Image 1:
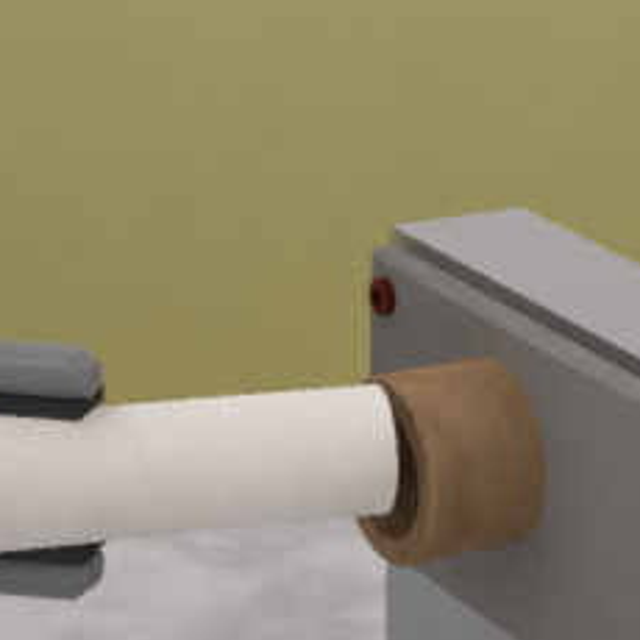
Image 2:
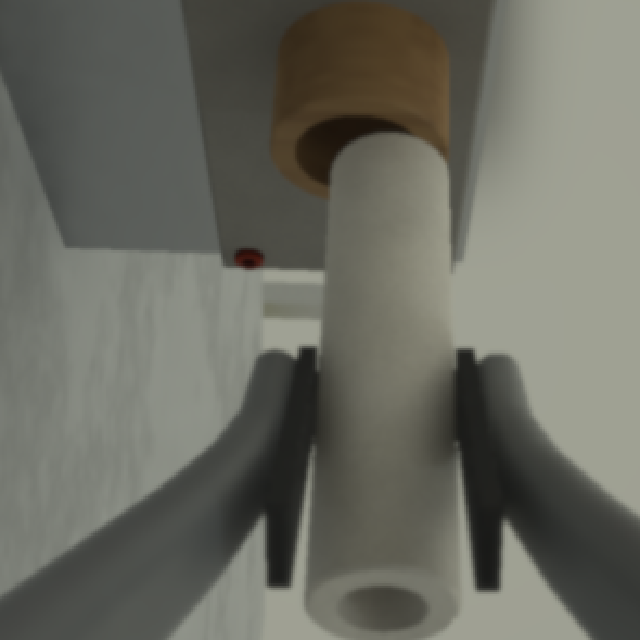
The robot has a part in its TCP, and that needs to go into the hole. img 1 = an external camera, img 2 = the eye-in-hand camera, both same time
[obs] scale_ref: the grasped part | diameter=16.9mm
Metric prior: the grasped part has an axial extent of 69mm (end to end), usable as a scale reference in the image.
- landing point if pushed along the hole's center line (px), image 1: [394, 446]

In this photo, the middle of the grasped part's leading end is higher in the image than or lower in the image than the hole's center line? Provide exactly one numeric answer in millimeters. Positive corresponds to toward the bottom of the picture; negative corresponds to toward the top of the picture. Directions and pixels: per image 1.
-3.1

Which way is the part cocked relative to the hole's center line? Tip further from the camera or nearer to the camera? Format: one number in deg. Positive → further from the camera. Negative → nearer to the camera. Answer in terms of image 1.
-13

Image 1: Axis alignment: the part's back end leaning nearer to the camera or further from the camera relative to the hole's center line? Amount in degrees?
13 degrees further
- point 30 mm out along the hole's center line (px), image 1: [173, 512]

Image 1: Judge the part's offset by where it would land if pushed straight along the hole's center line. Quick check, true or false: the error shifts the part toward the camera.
True

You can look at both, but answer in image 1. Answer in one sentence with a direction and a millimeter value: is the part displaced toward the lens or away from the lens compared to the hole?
It is displaced 4.1 mm toward the lens.
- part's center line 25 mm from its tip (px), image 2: [387, 307]
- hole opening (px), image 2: [359, 155]

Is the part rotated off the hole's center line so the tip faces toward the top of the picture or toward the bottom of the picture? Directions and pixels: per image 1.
down

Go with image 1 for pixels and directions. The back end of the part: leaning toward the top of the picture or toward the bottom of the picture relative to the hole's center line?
up
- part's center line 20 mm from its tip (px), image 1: [227, 462]
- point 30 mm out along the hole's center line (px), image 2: [352, 343]
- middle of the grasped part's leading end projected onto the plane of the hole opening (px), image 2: [390, 167]
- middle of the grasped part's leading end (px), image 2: [389, 179]
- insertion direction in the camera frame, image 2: [0.02, -0.88, 0.47]
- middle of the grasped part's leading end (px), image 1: [380, 449]
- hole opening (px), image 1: [385, 472]
